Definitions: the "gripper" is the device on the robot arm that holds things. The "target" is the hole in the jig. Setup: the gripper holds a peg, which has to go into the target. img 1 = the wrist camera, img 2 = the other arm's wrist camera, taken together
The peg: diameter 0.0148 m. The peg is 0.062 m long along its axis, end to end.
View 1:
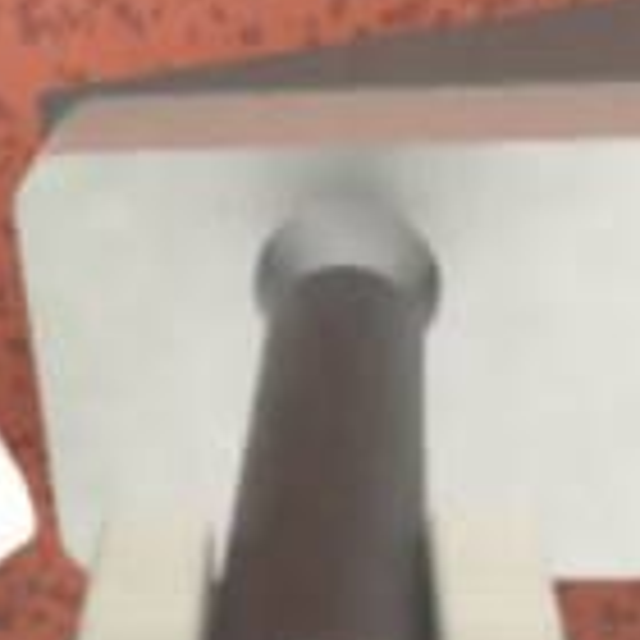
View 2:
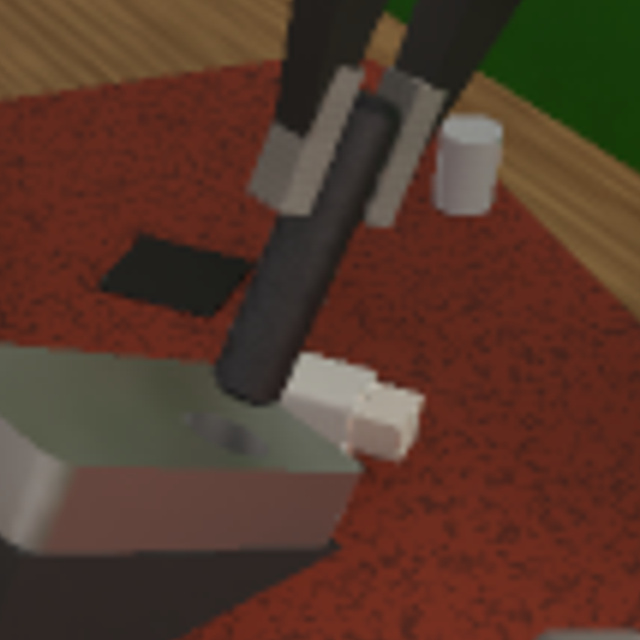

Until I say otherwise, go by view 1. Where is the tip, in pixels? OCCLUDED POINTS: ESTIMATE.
(345, 329)
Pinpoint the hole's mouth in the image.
(346, 289)
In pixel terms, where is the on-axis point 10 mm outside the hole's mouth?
(343, 332)
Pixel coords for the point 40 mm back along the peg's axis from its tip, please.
(326, 566)
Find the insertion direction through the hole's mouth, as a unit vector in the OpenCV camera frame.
[0.05, -0.47, 0.88]
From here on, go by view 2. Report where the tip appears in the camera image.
(242, 394)
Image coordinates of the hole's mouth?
(226, 434)
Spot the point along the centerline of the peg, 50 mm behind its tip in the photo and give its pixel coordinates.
(344, 156)
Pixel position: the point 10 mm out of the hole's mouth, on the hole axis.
(245, 389)
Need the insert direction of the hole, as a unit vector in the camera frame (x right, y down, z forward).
[-0.36, 0.85, 0.37]
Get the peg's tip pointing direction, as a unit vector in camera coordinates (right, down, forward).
[-0.36, 0.85, 0.38]
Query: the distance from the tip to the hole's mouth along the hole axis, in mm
8.9 mm
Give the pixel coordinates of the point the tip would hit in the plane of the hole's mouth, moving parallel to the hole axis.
(225, 433)
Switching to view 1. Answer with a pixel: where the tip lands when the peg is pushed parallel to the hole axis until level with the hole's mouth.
(348, 290)
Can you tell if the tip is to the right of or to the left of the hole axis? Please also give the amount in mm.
Right, 0.2 mm
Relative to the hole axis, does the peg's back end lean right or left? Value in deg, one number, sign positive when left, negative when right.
-0.1
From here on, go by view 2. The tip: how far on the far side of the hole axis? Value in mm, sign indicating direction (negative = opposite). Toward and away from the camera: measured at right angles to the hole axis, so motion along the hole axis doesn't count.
0.0
